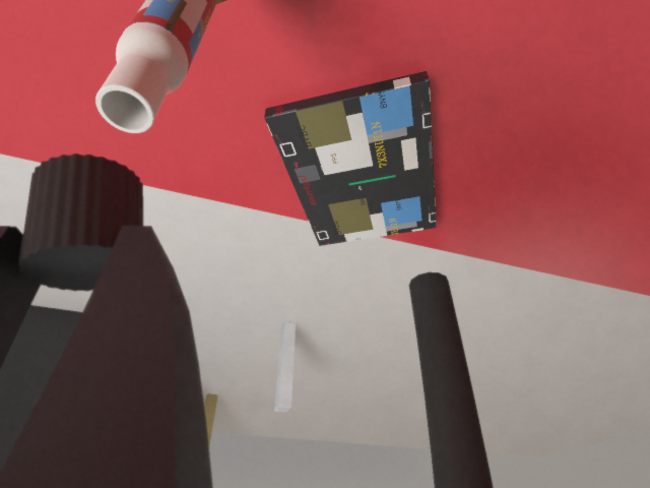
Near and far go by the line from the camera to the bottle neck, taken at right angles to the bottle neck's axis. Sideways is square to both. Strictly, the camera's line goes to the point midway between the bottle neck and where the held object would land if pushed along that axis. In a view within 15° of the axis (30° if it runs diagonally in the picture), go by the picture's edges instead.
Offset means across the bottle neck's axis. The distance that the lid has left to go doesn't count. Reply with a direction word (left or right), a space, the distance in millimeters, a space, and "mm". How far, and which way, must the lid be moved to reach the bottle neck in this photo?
left 1.1 mm
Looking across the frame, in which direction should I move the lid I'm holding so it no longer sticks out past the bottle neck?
To the left.
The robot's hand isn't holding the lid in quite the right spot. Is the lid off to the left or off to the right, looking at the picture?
It's off to the right.
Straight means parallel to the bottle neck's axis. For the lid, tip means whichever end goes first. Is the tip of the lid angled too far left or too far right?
Too far left
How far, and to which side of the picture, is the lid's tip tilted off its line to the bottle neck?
17° to the left
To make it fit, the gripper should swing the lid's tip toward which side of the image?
Right
